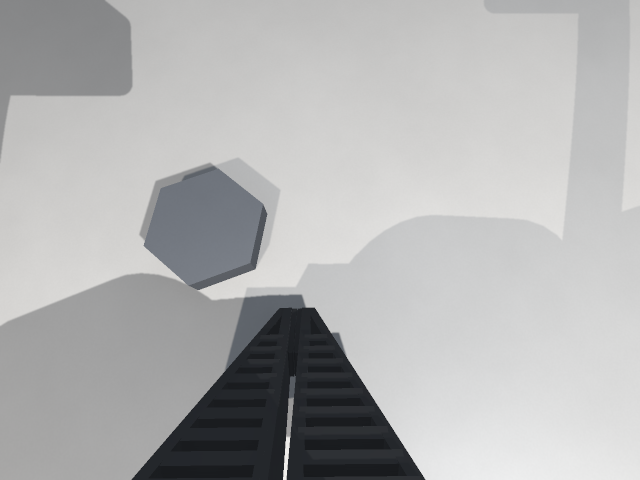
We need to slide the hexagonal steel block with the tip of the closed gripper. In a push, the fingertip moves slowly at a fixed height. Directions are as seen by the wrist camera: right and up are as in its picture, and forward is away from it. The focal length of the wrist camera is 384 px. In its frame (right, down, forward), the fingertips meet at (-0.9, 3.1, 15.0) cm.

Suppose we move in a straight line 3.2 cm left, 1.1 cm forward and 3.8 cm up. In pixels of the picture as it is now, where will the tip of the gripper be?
(223, 222)

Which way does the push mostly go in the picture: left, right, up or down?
up

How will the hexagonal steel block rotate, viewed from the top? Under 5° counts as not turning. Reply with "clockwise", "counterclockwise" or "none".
counterclockwise

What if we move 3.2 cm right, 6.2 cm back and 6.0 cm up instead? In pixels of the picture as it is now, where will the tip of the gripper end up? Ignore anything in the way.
(421, 112)
